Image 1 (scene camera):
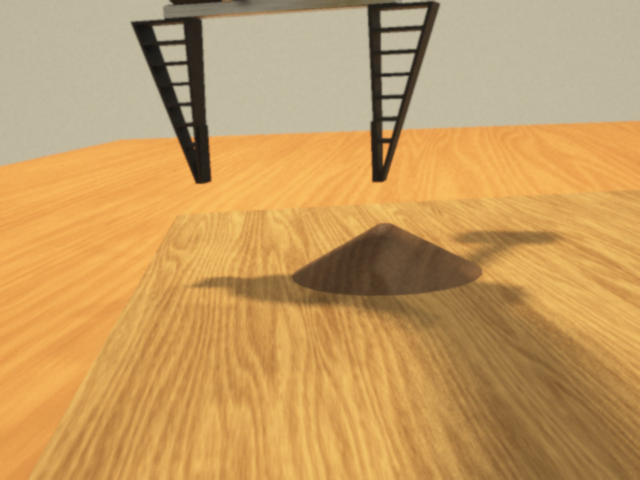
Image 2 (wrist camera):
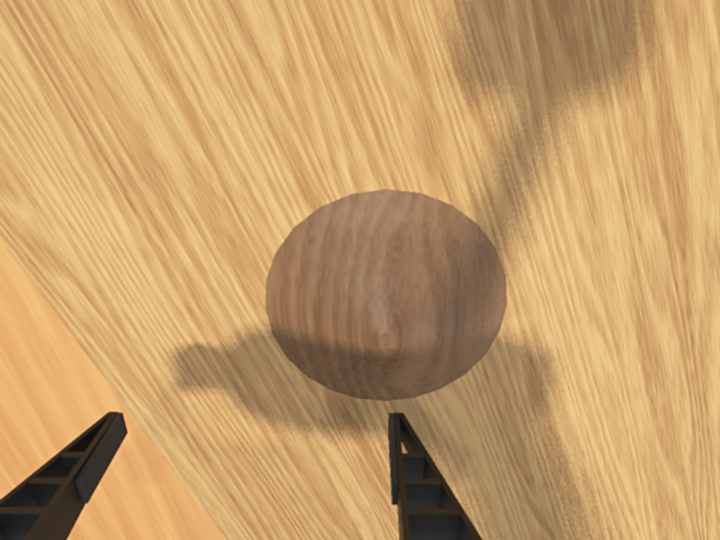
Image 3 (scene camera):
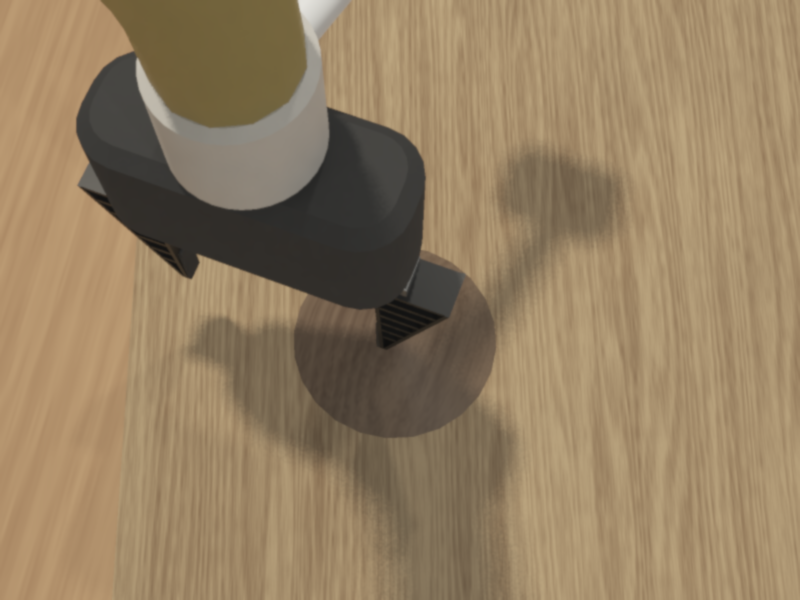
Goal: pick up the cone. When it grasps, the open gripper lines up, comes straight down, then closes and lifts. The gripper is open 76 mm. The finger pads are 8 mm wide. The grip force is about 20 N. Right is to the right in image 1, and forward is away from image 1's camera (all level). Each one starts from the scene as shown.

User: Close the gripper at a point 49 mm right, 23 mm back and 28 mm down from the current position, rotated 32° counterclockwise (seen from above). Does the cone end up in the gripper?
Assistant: No.

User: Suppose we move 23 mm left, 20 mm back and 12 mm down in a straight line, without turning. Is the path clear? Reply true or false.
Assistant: true
